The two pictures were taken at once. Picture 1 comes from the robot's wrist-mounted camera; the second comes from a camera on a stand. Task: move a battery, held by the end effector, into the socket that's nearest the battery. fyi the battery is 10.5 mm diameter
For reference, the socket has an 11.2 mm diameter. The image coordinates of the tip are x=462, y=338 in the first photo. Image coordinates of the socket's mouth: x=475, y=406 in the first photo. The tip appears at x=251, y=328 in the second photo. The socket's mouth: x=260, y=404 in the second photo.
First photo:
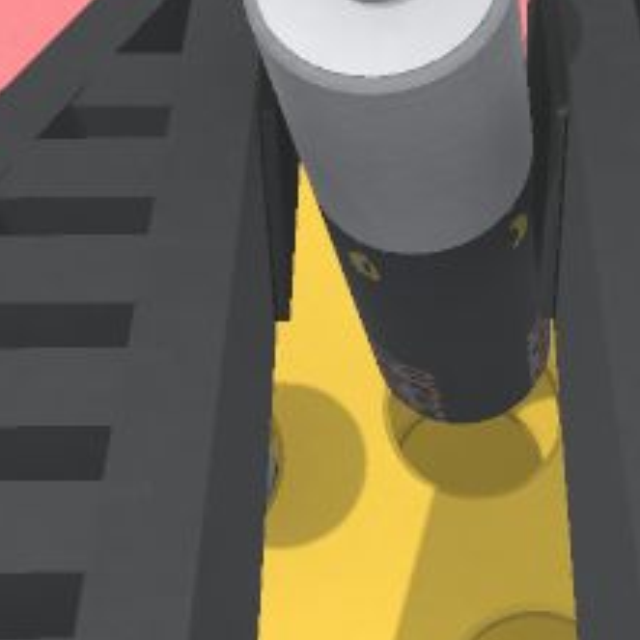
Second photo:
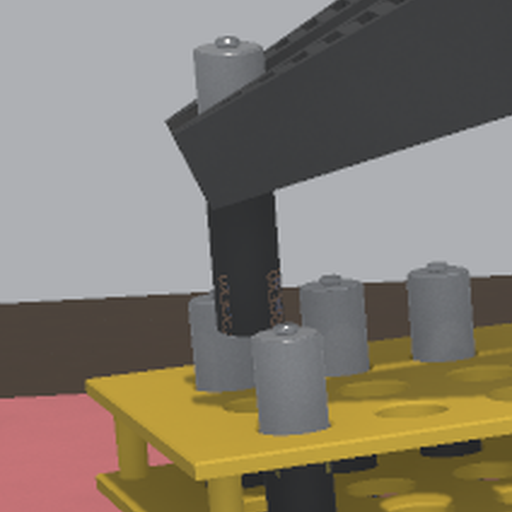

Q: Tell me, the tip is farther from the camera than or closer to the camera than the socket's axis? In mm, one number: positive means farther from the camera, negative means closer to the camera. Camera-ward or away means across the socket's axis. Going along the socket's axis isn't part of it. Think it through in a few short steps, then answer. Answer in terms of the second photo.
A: The second photo: tip at x=251, y=328, socket at x=260, y=404
The first photo: tip at x=462, y=338, socket at x=475, y=406
Let g be the gap along the axis, d the offset away from the second photo's camera, and s the offset to the right in the second photo
s ≈ -0.4 mm
In the second photo it looks 11.8 mm out along the axis: 0.98 g + 0.21 d = 11.8
In the first photo it looks -1.1 mm across the axis (right is positive): 1.0 d + 0.04 s = -1.1
Solving: g = 12.3 mm, d = -1.1 mm
Answer: -1.1
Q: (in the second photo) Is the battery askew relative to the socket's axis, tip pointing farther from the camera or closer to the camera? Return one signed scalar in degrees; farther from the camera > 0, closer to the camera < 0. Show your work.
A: If it were straight, the battery would be seen about 80° from end-on
It's seen about 74° from end-on
Its upper end leans 80 - 74 = 6° closer to the camera, so its tip points farther from the camera
Answer: 6
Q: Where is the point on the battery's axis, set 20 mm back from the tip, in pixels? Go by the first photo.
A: x=432, y=208
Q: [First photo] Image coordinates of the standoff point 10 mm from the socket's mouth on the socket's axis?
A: x=479, y=358
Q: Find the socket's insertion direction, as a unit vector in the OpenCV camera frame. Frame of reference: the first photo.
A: [-0.01, 0.49, 0.87]
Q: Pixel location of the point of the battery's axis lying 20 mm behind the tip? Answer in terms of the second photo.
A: x=240, y=203
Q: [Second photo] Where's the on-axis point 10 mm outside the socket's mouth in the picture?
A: x=254, y=341
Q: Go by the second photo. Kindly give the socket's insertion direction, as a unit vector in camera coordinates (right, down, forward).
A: [0.05, 0.97, 0.25]
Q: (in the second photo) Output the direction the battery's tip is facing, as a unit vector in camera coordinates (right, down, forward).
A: [0.03, 0.94, 0.34]
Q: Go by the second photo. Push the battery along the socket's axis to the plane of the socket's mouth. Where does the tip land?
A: x=258, y=405
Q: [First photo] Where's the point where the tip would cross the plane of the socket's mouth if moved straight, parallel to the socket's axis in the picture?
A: x=458, y=400
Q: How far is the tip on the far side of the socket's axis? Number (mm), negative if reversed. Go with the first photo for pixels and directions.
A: 0.3
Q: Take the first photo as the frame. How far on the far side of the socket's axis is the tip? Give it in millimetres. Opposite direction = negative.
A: 0.3
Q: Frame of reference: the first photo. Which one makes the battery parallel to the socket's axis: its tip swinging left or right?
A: left
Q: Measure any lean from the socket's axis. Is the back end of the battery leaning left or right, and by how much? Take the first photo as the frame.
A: Left, 5°
